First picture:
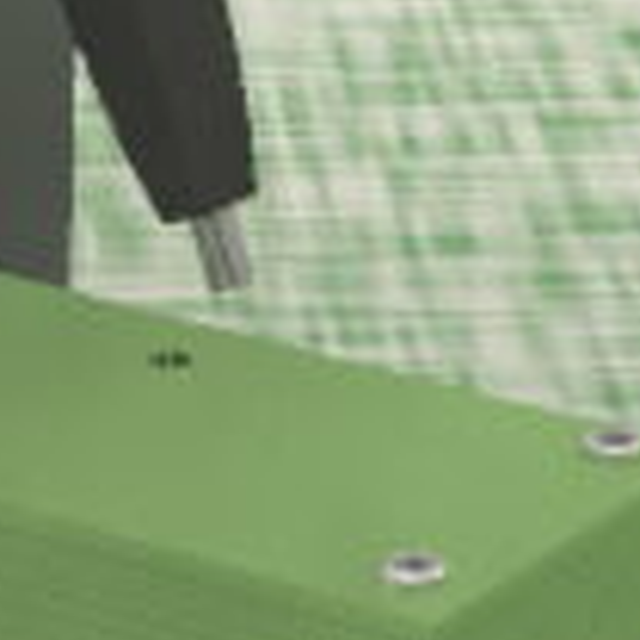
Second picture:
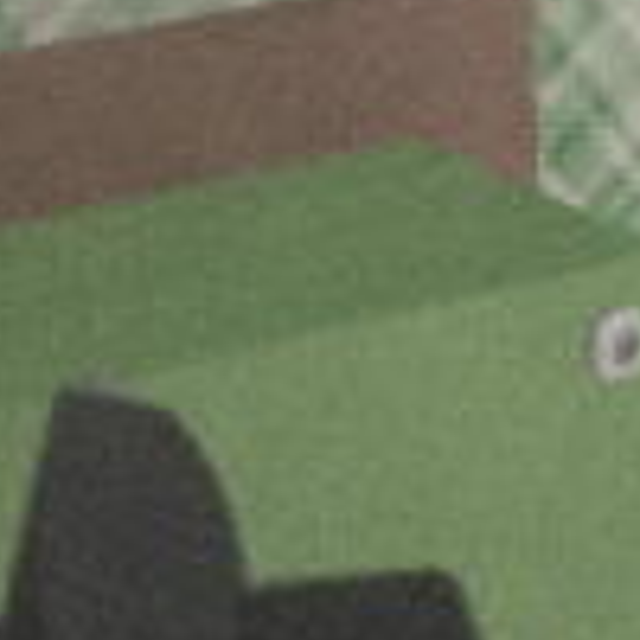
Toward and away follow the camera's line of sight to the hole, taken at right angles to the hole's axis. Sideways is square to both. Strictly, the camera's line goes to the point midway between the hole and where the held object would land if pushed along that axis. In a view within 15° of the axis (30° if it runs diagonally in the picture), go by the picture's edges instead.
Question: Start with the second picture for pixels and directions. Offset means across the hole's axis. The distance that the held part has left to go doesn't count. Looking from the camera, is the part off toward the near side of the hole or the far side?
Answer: Near side
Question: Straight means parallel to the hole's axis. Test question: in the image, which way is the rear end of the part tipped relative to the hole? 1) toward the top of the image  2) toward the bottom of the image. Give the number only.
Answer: 2
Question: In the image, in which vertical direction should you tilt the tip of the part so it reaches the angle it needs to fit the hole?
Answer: Down
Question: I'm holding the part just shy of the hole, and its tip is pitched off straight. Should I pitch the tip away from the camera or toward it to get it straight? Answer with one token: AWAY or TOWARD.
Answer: TOWARD
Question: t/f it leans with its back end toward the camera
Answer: true
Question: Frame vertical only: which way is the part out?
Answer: Toward the top
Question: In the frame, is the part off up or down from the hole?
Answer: up
